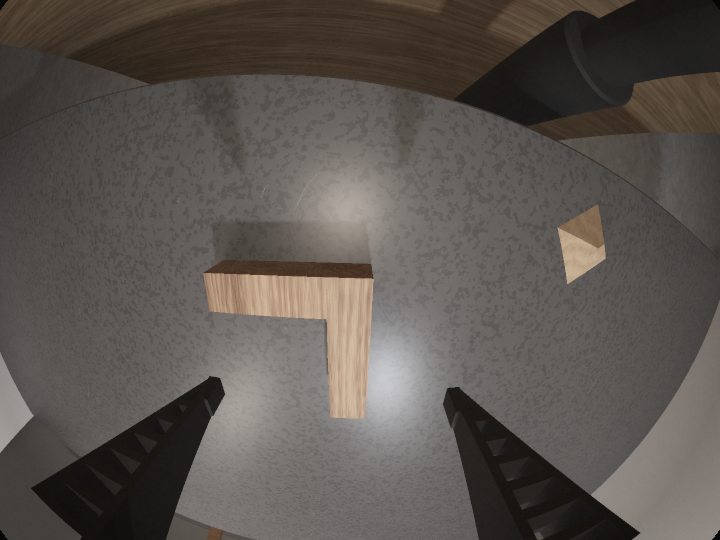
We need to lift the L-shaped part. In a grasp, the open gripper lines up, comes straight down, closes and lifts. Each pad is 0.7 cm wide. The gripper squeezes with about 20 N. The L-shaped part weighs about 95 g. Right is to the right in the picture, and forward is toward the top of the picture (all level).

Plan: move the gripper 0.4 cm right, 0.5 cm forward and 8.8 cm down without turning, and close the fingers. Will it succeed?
No

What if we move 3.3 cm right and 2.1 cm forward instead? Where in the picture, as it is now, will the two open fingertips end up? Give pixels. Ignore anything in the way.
(291, 352) and (527, 348)

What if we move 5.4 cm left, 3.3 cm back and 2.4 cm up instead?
(138, 444) and (312, 489)

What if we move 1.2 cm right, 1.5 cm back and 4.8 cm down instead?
(280, 353) and (438, 356)

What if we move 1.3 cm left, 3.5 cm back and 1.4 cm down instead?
(229, 414) and (400, 427)

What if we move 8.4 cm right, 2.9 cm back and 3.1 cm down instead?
(408, 393) and (545, 378)

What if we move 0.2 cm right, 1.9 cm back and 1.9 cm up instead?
(223, 447) and (450, 458)

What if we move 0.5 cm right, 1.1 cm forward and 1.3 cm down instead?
(239, 350) and (452, 356)

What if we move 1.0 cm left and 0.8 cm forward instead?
(198, 367) and (423, 382)
